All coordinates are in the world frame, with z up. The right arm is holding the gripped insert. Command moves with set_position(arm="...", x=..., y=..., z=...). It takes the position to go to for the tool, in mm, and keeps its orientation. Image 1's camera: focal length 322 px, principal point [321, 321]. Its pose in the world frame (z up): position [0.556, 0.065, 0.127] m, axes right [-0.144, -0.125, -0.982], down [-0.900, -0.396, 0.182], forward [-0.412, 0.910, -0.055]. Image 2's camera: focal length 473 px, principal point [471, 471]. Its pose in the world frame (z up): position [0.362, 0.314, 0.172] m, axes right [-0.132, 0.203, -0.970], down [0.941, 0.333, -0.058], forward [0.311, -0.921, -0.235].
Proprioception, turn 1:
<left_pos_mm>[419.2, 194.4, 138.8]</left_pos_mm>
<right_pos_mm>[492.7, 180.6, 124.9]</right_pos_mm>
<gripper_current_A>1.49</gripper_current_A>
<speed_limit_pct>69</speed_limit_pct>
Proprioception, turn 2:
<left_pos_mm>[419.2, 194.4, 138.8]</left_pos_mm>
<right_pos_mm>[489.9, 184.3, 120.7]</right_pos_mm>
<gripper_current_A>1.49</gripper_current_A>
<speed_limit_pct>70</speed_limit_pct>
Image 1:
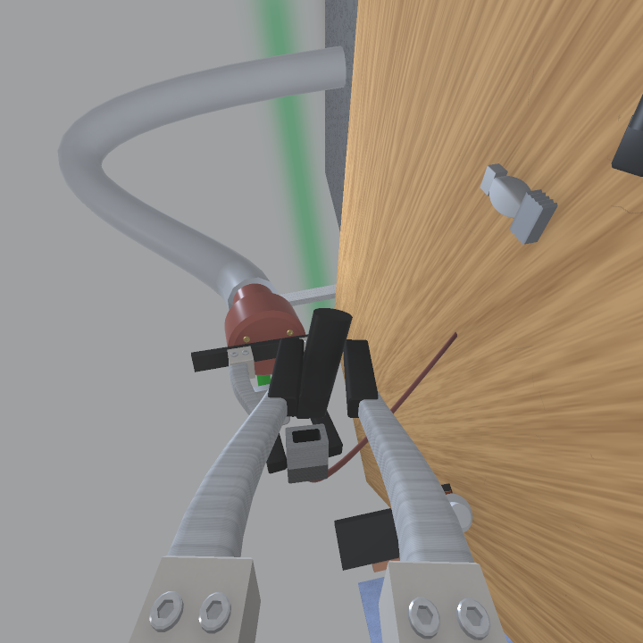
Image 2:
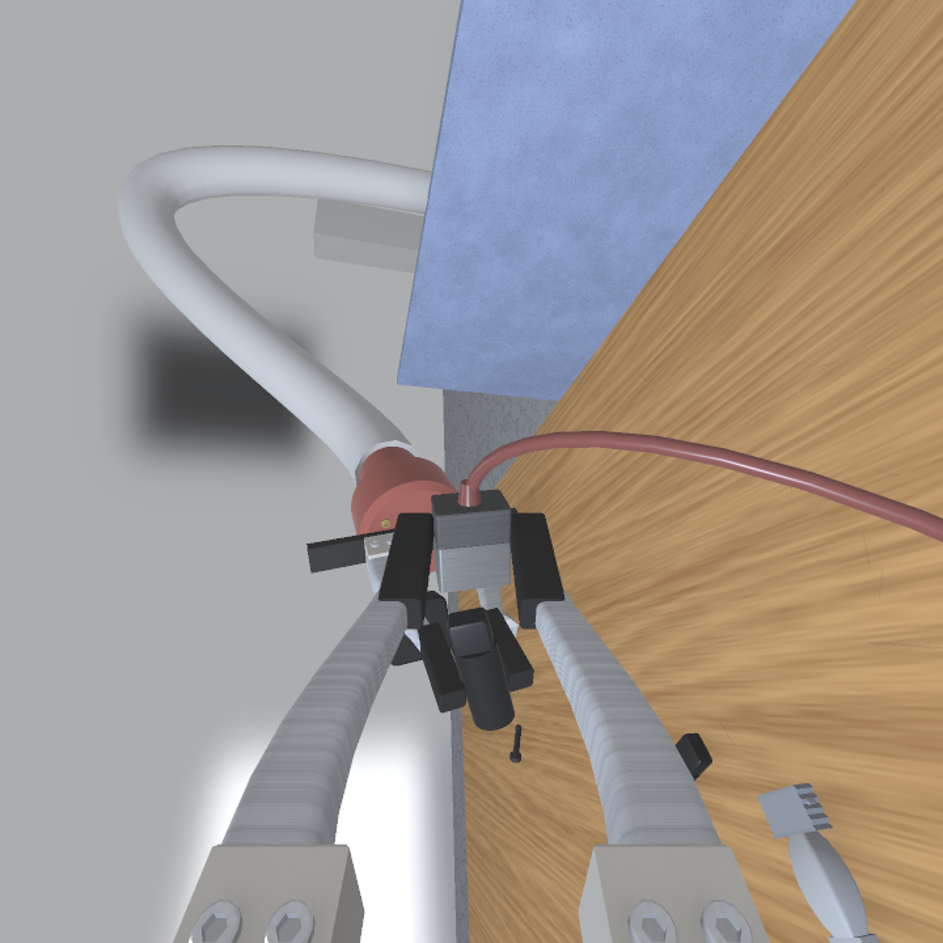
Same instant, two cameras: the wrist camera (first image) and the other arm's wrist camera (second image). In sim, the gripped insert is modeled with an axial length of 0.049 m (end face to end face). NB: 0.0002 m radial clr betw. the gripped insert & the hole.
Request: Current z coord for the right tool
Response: 120.7 mm
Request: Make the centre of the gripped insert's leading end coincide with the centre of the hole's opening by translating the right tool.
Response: set_position(arm="right", x=466.3, y=195.9, z=124.5)
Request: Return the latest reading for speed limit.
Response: 70%
